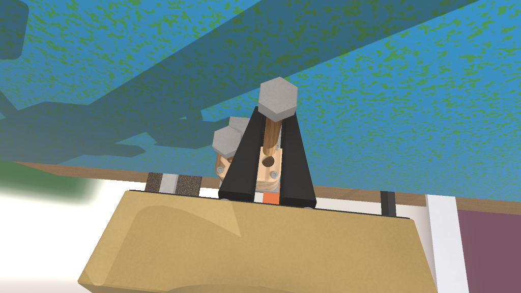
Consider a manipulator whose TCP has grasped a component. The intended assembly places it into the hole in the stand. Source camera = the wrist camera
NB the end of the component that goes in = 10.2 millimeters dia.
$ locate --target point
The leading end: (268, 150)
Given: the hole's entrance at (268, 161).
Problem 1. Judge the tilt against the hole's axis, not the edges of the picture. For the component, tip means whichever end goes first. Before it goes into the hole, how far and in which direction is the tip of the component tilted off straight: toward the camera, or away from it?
2.2° toward the camera

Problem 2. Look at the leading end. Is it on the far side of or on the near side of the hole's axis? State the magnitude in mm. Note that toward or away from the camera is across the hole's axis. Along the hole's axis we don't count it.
far side, 3 mm

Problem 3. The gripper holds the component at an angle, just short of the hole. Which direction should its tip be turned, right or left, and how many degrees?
Right, 2.1 degrees
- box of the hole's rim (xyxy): [261, 155, 274, 167]
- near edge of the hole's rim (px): (267, 167)
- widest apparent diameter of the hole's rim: 13 px
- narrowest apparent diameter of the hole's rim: 12 px
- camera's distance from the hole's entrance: 23.1 cm
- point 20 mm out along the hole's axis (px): (268, 153)

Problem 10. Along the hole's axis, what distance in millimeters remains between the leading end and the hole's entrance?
Unclear at this size: about 8 to 32 mm. A closer look would help.
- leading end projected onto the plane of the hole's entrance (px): (268, 157)
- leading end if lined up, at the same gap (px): (268, 154)
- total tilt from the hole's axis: 3.1°
